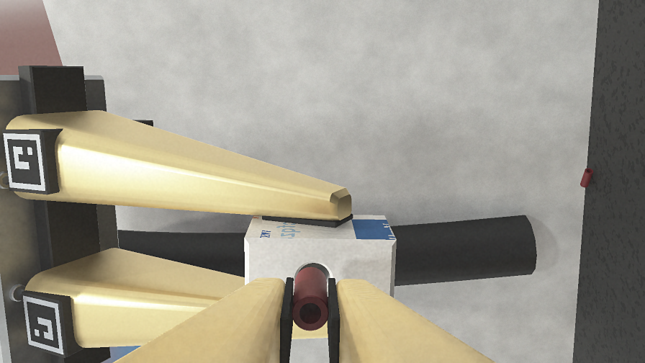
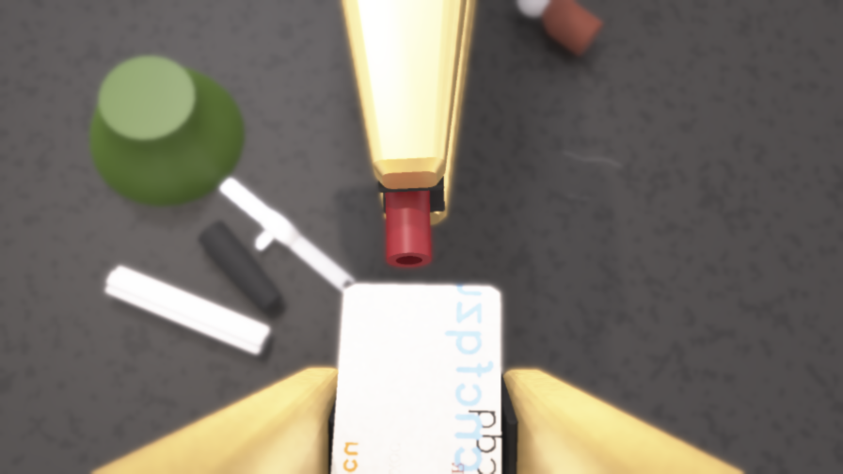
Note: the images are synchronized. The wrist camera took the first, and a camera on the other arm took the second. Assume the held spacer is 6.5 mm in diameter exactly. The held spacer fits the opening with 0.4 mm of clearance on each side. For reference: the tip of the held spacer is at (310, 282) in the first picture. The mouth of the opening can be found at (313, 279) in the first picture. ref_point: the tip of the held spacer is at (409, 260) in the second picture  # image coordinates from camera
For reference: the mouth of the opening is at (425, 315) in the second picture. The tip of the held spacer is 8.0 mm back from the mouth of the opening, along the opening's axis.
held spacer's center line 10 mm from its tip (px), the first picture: (310, 299)
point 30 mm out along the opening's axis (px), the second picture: (430, 127)
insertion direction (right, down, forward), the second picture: [-0.03, 0.93, -0.36]
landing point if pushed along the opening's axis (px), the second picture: (406, 314)
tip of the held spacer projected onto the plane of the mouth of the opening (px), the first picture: (310, 268)

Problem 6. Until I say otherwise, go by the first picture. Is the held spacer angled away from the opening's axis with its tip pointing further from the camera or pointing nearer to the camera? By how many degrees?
4° further

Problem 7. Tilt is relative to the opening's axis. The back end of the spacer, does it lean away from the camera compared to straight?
No

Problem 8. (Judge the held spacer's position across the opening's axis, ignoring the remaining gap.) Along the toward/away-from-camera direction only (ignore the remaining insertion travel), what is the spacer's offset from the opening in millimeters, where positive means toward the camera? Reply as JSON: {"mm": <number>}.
{"mm": 3}

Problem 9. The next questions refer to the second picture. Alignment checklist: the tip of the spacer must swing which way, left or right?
left

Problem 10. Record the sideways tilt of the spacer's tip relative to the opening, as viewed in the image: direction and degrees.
Right, 4°
